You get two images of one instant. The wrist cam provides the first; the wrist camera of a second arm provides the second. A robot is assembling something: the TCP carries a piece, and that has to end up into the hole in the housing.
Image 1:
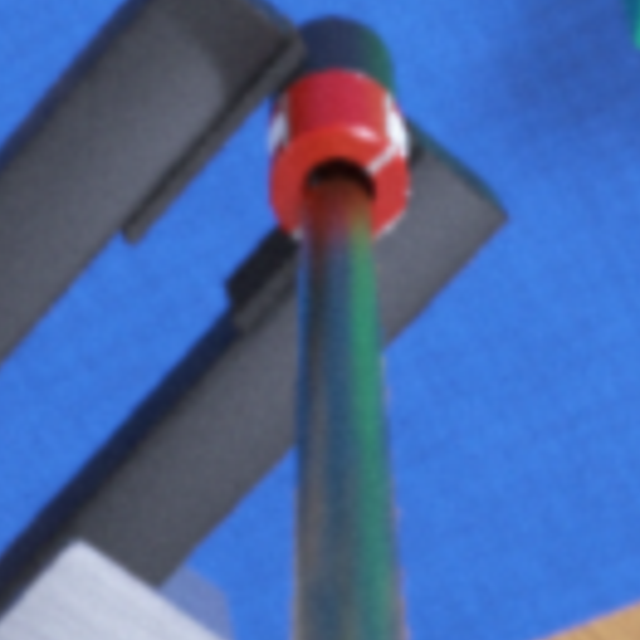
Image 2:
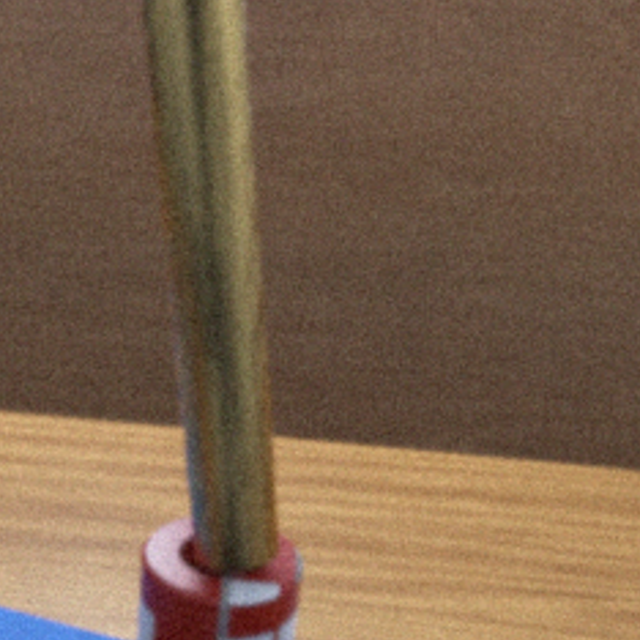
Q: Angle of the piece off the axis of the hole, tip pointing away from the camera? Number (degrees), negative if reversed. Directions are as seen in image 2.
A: -7
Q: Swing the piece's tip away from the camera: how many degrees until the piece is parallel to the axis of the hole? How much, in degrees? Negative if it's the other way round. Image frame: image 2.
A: +7
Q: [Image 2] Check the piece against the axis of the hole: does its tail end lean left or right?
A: Left
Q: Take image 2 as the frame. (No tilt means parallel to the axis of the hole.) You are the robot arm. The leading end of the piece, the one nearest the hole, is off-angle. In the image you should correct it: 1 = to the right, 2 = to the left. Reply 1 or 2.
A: 2
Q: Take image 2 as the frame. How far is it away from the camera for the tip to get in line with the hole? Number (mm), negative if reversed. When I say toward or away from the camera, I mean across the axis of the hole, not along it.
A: +1
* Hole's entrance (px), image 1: (337, 191)
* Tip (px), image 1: (336, 213)
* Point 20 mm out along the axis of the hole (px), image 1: (344, 309)
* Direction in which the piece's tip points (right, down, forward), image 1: [0.07, -0.37, 0.93]
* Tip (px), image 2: (237, 551)
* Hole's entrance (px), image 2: (222, 553)
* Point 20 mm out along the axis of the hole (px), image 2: (244, 297)
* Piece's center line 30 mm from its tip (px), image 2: (202, 122)
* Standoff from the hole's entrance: 1 mm
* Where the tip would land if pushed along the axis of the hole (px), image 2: (236, 563)
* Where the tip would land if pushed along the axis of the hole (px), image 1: (336, 207)
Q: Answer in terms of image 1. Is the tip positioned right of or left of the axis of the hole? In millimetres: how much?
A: 0 mm
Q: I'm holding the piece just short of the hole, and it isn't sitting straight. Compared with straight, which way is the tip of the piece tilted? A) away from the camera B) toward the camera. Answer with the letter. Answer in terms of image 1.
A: A
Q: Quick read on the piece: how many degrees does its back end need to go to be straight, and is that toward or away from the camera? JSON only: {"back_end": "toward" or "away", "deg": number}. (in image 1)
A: {"back_end": "away", "deg": 11}
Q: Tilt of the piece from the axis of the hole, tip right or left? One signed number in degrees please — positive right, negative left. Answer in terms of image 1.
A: 0
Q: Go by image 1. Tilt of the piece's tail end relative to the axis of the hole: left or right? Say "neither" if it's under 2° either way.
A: neither
